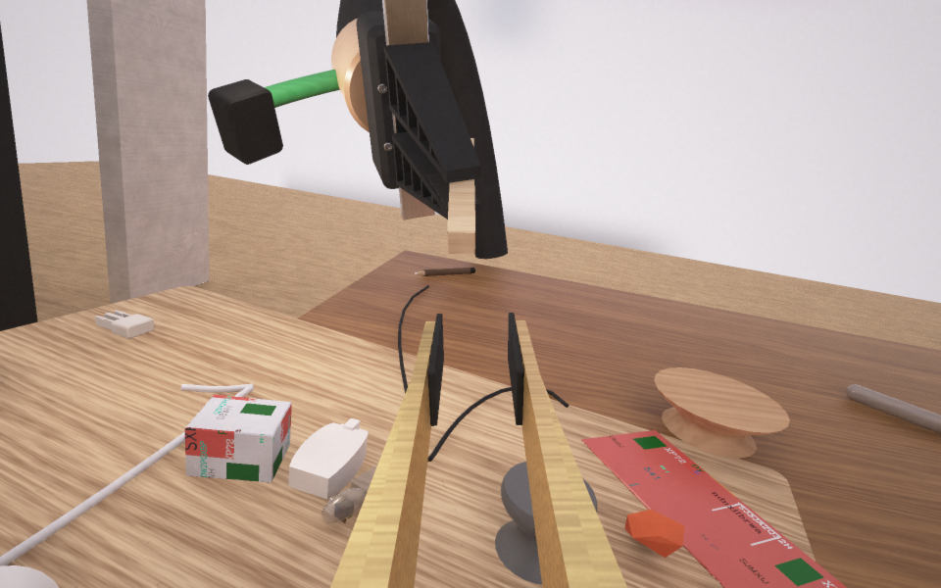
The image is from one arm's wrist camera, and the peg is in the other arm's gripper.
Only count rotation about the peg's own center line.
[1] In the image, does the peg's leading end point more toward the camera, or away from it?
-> Toward
